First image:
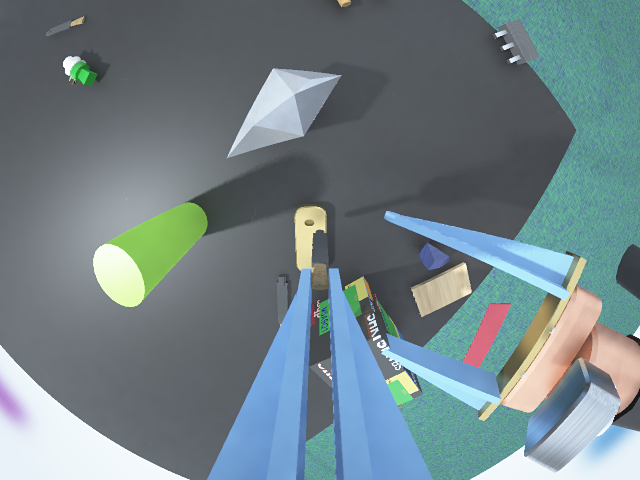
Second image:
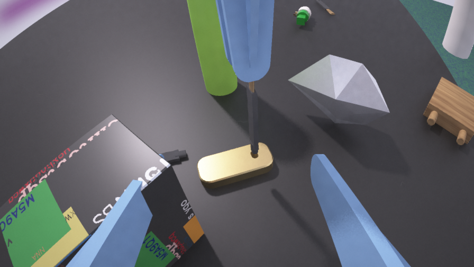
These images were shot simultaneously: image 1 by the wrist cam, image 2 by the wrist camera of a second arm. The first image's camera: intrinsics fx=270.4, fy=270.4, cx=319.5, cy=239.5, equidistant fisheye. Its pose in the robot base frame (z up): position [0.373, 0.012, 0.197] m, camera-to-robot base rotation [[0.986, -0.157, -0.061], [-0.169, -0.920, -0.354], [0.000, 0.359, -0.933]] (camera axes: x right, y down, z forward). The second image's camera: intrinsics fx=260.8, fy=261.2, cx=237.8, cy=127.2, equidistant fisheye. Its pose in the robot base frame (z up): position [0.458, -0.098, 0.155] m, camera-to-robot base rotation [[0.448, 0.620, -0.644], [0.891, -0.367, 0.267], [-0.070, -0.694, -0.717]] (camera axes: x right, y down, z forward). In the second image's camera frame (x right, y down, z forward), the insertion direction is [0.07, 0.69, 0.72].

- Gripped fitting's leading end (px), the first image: [319, 232]
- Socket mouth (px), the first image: [309, 222]
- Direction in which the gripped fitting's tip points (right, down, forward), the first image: [0.00, -0.36, 0.93]
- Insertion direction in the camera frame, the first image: [0.00, -0.36, 0.93]
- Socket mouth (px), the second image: [254, 154]
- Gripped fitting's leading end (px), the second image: [254, 150]
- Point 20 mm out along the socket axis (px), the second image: [253, 135]
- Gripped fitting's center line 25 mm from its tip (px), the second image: [253, 123]
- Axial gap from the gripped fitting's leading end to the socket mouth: 14 mm
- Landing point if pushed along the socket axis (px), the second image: [254, 163]
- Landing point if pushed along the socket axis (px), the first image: [319, 225]
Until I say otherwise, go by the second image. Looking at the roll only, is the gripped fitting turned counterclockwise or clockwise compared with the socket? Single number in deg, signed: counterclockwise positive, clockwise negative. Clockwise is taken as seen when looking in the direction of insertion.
0.0
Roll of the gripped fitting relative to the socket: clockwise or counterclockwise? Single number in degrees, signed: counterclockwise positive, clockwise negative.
0.0
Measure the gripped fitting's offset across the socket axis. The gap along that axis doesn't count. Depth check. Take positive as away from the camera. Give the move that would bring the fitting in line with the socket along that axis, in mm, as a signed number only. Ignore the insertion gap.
+8
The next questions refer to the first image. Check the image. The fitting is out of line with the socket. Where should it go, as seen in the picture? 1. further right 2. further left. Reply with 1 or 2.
2
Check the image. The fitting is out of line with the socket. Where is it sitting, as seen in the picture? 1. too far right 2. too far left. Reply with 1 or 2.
1
